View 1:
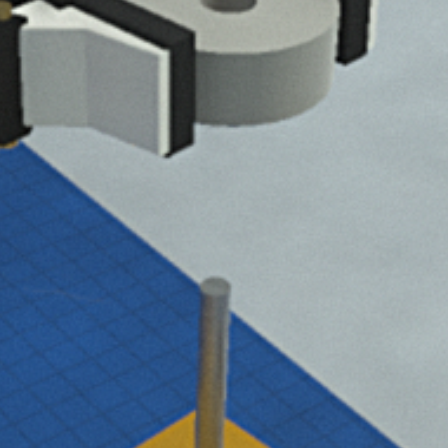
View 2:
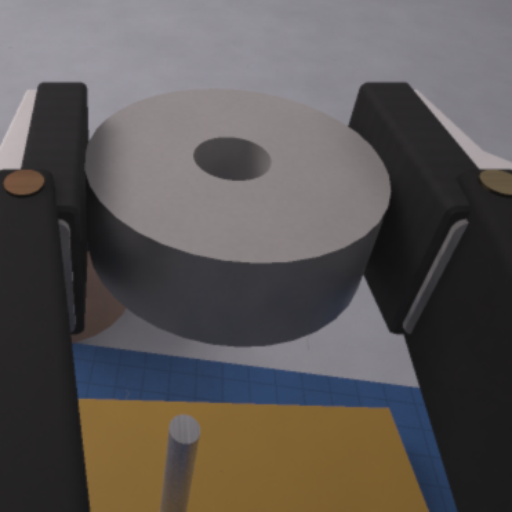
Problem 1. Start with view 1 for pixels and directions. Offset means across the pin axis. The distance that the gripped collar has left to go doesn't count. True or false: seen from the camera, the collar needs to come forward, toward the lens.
False
